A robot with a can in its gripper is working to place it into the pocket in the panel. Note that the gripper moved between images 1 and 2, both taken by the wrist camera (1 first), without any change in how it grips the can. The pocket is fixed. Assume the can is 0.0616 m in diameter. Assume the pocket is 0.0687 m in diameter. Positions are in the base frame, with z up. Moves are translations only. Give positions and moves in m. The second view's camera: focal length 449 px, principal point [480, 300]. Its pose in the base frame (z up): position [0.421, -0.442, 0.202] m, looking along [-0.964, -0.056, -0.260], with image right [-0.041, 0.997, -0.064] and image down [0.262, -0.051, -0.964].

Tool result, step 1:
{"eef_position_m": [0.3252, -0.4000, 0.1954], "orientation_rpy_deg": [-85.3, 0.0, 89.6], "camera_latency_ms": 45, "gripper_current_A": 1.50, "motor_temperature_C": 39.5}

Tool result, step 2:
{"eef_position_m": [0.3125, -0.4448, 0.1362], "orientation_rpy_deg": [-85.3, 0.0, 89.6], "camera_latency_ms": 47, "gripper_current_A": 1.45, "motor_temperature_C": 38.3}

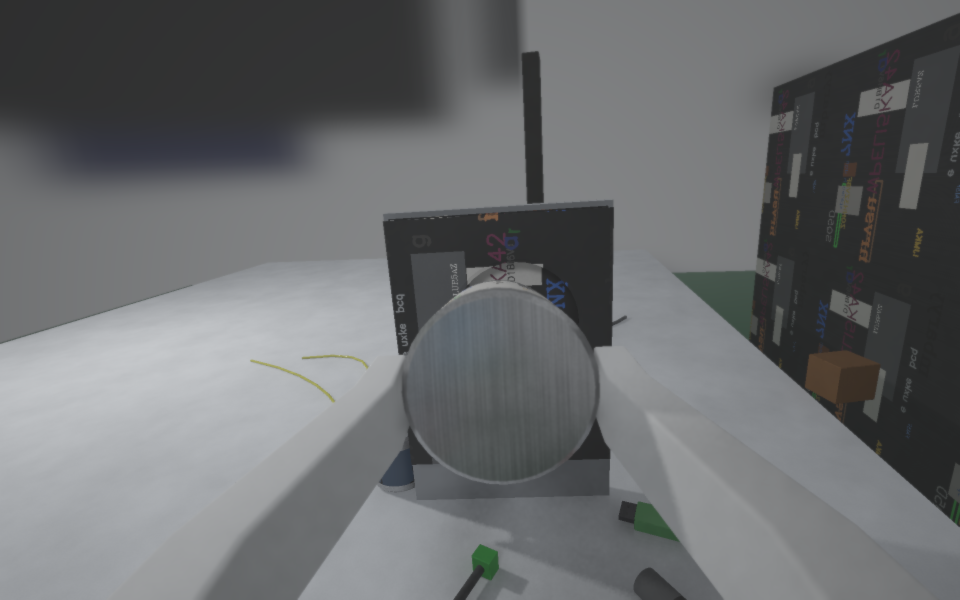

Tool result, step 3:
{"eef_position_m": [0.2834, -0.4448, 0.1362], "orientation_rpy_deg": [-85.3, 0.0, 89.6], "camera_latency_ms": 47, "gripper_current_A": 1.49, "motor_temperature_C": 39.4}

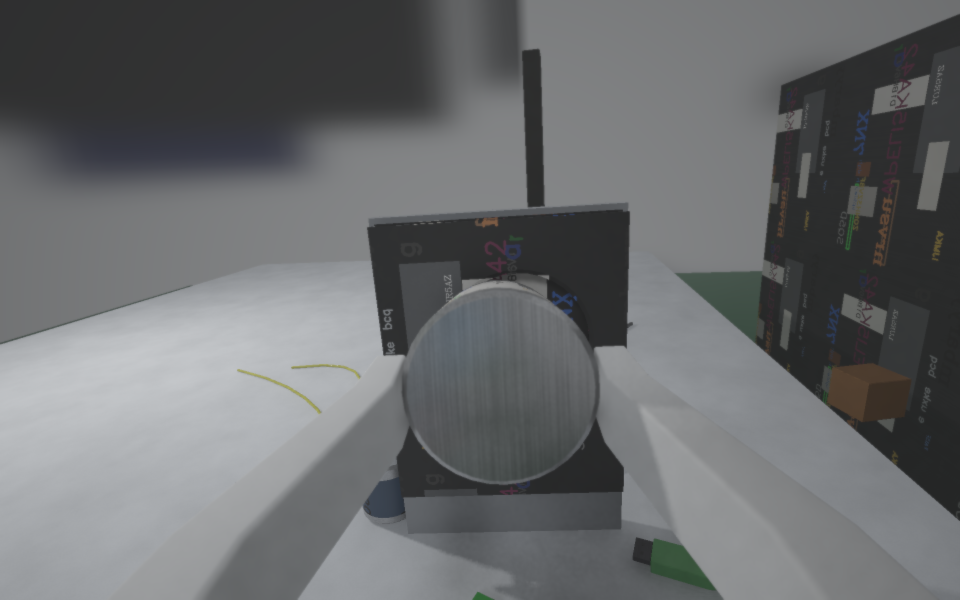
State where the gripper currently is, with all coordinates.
[0.2834, -0.4448, 0.1362]

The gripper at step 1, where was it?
[0.3252, -0.4000, 0.1954]

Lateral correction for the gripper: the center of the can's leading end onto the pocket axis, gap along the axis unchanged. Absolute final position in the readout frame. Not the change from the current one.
[0.2834, -0.4355, 0.1336]
